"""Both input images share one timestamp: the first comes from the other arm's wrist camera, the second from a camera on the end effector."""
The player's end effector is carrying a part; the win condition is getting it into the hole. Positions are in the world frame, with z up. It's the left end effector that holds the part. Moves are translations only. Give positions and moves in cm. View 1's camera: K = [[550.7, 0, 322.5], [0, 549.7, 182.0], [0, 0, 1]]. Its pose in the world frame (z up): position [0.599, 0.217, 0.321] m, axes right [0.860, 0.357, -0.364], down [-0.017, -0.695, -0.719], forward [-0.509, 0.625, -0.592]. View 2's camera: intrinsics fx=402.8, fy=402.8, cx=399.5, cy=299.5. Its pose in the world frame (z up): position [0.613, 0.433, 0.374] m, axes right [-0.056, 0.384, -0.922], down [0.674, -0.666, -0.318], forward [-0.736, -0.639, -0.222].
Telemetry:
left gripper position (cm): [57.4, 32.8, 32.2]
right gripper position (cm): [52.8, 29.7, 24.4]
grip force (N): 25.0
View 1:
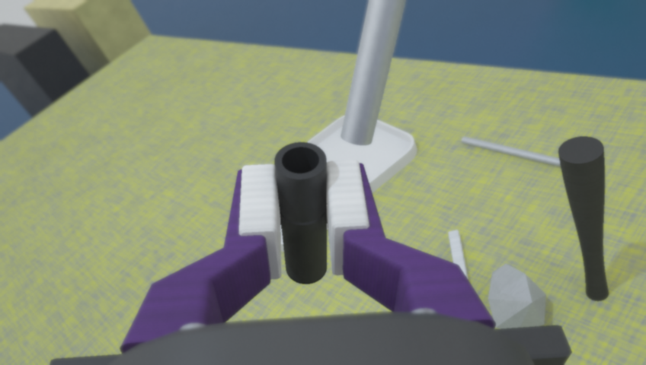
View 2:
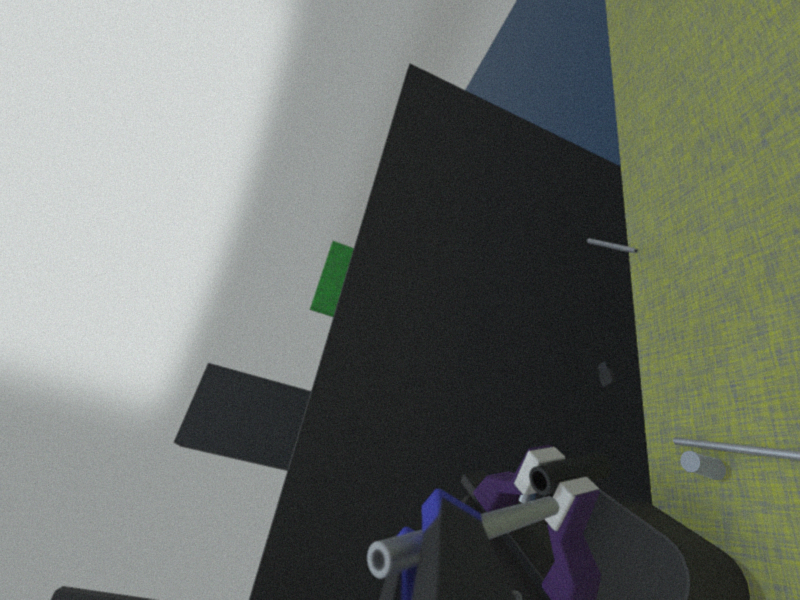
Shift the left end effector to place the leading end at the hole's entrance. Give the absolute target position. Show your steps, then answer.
Now at [57.4, 32.8, 32.2]
Move by [-1.2, -0.5, -0.1]
x: 57.4 - 1.2 = 56.2
y: 32.8 - 0.5 = 32.3
z: 32.2 - 0.1 = 32.1
Answer: [56.2, 32.3, 32.1]
